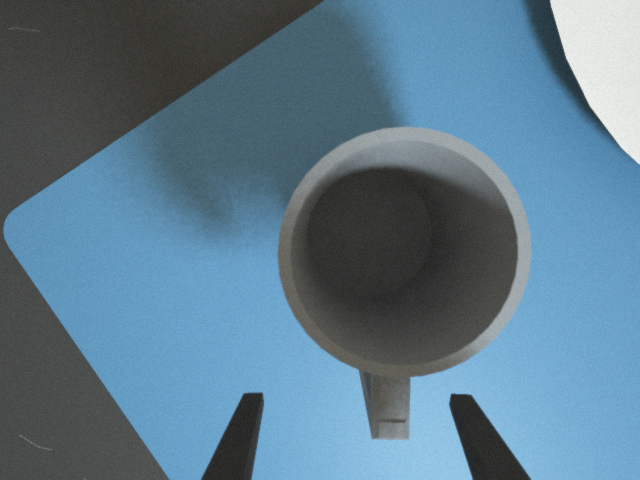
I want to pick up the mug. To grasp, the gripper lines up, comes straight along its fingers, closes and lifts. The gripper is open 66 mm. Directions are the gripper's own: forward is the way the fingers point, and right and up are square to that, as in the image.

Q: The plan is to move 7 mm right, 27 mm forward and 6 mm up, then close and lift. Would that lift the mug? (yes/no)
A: yes

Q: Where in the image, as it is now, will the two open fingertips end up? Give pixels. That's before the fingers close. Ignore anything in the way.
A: [290, 334] and [449, 335]

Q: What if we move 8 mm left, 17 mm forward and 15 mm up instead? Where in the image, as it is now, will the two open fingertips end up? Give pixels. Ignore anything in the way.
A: [245, 334] and [419, 335]

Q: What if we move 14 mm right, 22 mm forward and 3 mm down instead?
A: [306, 359] and [467, 360]
